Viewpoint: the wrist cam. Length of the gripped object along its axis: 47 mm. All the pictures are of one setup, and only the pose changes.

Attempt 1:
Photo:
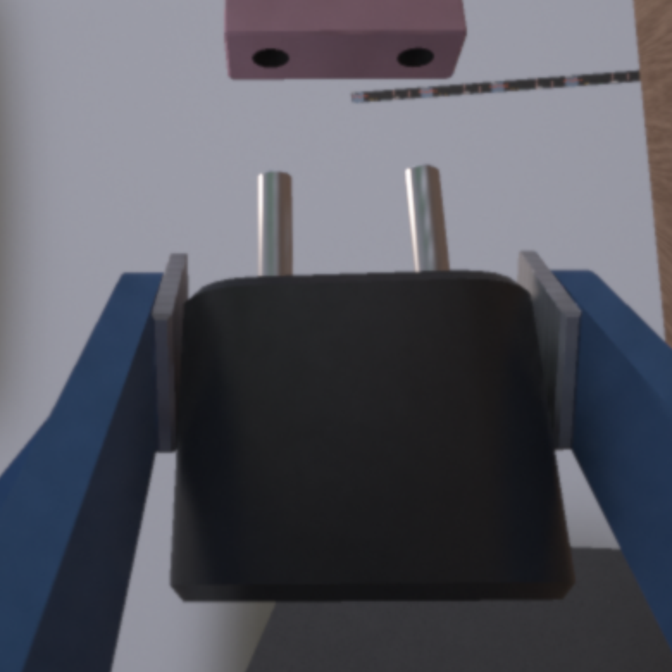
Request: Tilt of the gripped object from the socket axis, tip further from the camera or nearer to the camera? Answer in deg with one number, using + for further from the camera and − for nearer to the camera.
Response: 0
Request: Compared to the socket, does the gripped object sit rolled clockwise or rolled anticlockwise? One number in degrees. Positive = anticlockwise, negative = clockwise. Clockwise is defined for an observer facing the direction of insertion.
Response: 5
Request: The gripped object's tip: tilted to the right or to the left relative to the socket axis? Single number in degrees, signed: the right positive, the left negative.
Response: 0
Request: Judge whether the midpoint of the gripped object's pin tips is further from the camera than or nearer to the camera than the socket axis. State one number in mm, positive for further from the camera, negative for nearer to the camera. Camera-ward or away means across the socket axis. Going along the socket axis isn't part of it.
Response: 6.6
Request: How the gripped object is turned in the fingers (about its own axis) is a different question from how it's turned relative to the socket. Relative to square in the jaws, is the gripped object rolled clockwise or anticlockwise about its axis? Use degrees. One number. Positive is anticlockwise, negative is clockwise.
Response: 5
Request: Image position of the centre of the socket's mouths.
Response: (343, 58)

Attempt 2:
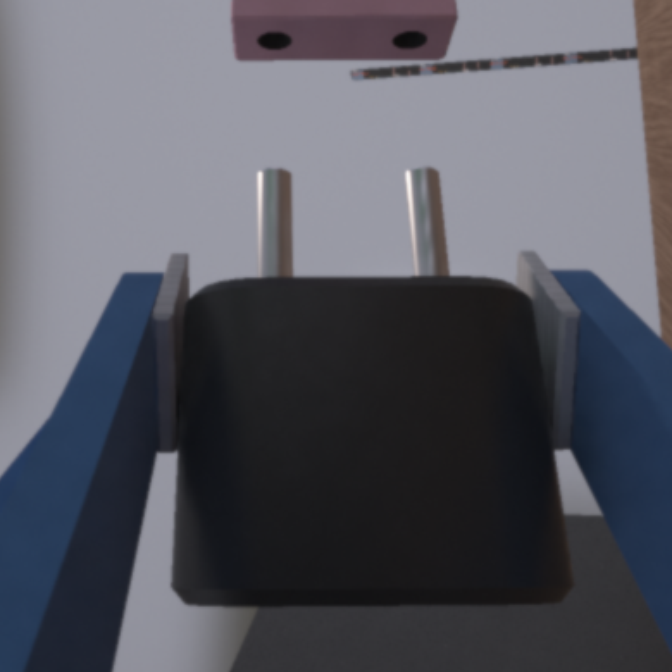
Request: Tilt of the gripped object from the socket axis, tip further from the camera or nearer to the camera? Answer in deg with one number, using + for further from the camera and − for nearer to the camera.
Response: 0
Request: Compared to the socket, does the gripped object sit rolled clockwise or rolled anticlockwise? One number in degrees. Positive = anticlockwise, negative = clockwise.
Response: 0
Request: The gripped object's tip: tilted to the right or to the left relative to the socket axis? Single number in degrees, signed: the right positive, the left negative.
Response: 0
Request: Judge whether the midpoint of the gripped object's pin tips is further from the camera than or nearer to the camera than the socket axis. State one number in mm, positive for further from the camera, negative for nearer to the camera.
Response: 0.0
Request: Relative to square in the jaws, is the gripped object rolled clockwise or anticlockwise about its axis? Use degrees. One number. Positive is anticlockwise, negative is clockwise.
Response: 0
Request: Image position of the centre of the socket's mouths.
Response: (342, 40)

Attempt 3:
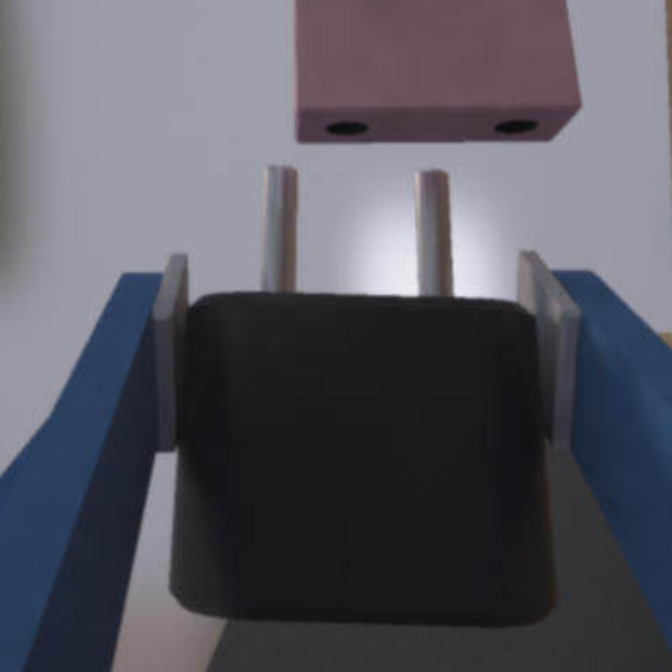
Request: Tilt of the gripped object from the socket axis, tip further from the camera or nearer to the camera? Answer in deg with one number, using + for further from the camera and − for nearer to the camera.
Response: 0
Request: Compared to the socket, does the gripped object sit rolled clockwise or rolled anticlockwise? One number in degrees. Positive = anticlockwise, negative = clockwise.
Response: -1
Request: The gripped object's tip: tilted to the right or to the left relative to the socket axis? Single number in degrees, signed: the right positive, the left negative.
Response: 2
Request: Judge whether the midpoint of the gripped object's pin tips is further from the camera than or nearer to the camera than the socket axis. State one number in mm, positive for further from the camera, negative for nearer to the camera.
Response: 12.2
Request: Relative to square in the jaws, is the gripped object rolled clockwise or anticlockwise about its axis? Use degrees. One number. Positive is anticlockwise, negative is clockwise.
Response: 0
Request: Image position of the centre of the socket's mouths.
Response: (431, 127)

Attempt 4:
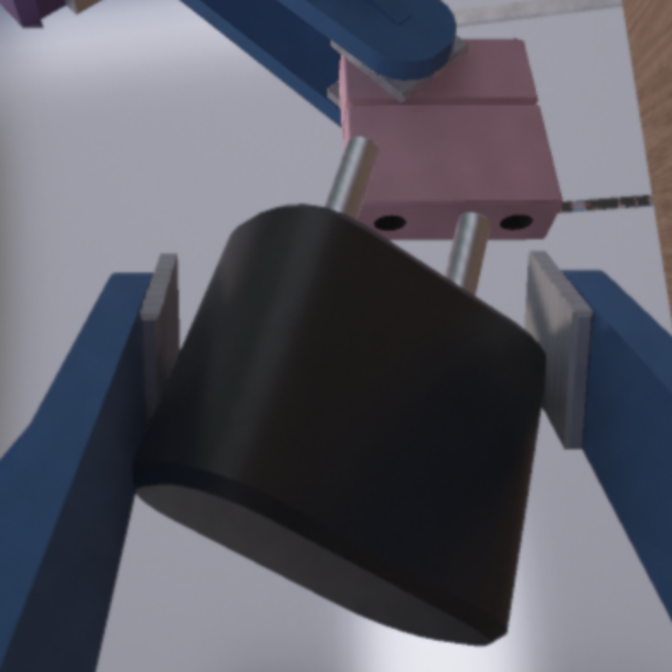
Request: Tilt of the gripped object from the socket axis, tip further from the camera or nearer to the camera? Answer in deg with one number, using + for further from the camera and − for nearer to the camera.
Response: 5
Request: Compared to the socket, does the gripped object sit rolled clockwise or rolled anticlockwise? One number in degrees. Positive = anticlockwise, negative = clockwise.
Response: -31
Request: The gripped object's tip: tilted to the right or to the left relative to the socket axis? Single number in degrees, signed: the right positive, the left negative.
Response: 19
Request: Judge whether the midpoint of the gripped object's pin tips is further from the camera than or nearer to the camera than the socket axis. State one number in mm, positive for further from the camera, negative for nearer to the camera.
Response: -18.7
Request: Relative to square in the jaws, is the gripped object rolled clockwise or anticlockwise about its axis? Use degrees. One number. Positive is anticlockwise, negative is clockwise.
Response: -31
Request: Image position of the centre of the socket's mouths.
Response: (453, 222)

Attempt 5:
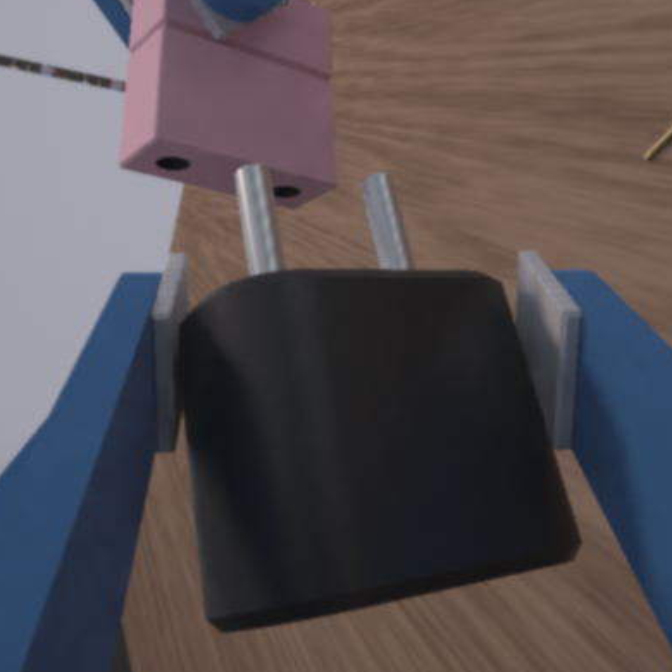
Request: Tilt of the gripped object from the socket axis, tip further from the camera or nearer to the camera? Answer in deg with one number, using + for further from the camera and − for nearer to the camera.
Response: 2
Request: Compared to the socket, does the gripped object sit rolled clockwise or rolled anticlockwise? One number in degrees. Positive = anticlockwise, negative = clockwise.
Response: 6
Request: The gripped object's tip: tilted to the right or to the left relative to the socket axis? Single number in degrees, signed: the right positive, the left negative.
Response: -9
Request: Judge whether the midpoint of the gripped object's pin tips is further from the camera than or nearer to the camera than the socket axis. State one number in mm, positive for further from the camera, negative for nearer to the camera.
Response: -12.8
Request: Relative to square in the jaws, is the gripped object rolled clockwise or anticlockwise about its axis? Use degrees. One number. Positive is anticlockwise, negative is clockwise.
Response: -28
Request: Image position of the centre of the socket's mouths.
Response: (231, 178)

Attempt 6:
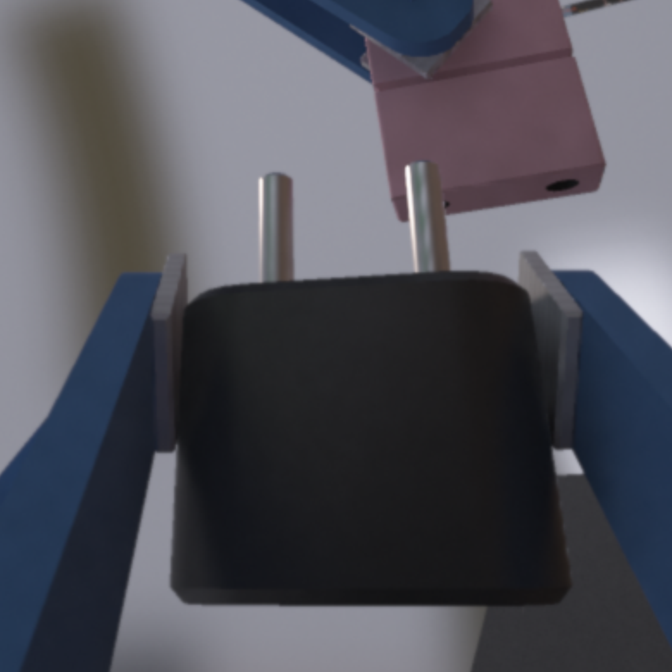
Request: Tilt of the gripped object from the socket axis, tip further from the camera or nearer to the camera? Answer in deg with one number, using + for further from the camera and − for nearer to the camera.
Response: 2
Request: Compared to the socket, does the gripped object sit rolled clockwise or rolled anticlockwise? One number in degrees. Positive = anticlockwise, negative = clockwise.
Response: -2
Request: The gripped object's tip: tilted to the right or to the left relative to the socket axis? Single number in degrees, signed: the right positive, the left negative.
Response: 5
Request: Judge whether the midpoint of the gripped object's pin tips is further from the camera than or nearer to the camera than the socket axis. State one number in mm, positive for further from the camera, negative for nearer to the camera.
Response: -22.4
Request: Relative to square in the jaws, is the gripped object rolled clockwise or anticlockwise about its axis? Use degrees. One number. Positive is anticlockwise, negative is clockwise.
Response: 12
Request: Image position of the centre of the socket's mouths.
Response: (497, 196)

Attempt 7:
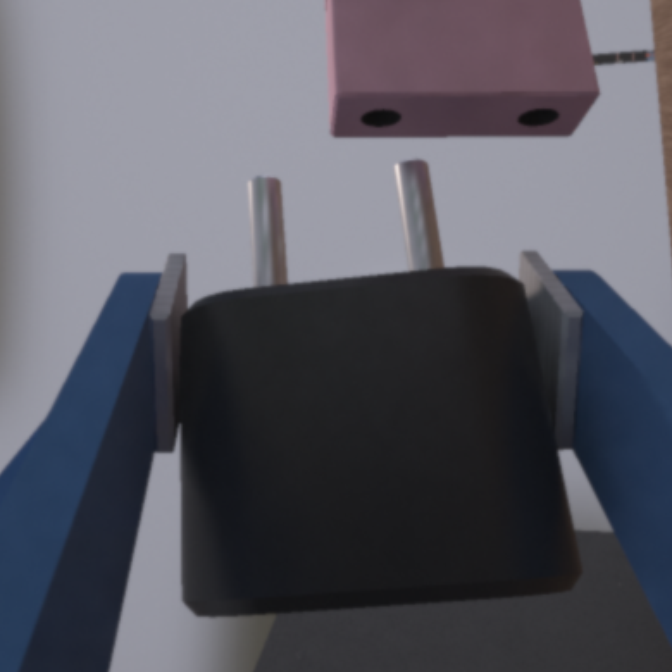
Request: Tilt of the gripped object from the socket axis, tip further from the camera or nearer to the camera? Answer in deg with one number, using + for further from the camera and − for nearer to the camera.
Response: -1
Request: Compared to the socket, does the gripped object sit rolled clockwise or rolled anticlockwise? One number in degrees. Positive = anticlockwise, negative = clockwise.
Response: 8
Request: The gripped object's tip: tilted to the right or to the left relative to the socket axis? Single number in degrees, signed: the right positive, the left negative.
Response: -3
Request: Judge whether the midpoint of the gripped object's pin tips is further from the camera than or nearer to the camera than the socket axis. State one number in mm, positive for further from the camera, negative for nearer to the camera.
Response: 7.7
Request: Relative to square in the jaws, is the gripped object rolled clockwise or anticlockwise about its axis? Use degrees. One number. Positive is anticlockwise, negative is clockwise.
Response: 8
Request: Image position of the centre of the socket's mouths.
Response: (459, 117)

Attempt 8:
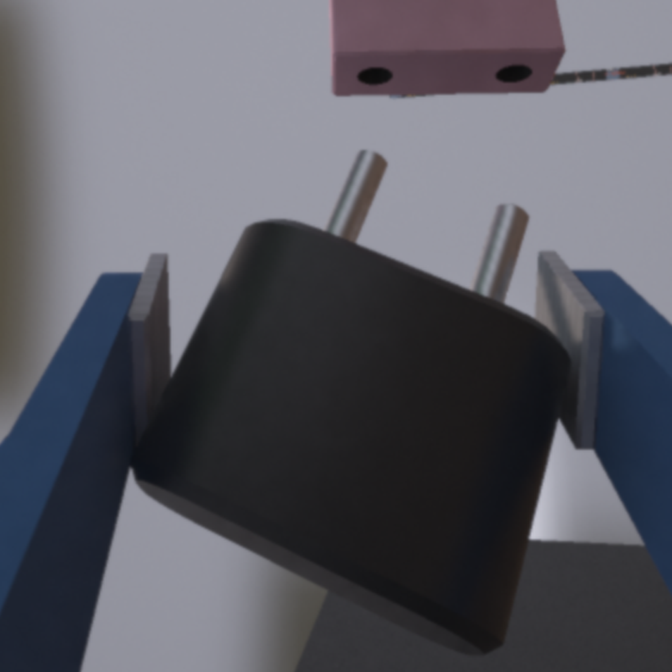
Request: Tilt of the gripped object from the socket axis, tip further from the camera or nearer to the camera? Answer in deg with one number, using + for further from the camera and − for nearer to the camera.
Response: 9
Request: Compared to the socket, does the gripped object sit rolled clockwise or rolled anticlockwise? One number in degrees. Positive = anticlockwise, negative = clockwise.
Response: -2
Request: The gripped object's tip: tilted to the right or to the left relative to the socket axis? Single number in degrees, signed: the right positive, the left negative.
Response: 22
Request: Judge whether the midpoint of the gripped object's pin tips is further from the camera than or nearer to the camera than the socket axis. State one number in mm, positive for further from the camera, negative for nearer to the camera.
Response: 1.0
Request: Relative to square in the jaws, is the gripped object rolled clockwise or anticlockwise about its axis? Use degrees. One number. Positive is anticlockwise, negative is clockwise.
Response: -1
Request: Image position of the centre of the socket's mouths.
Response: (444, 75)
